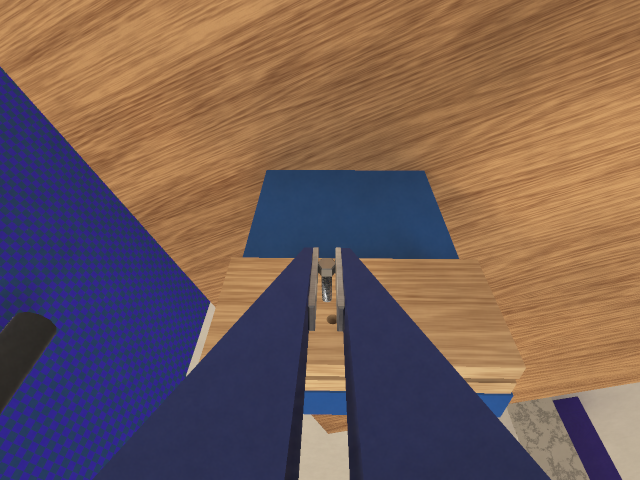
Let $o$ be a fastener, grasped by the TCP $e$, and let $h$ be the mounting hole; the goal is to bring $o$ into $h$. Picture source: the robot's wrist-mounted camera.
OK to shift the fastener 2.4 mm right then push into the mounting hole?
Yes. It's already straight, so go ahead.
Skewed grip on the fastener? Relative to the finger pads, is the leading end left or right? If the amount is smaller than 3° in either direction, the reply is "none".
none
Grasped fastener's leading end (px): (326, 298)
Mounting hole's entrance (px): (332, 319)
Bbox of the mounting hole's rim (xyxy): [326, 314, 338, 324]
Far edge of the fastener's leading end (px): (327, 295)
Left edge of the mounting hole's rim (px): (326, 319)
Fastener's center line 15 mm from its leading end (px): (326, 270)
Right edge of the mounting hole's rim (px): (338, 319)
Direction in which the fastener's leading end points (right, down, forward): [0.02, 0.78, 0.63]
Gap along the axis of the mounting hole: 11.7 mm
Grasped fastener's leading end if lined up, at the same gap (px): (333, 299)
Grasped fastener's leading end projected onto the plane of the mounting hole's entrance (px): (326, 318)
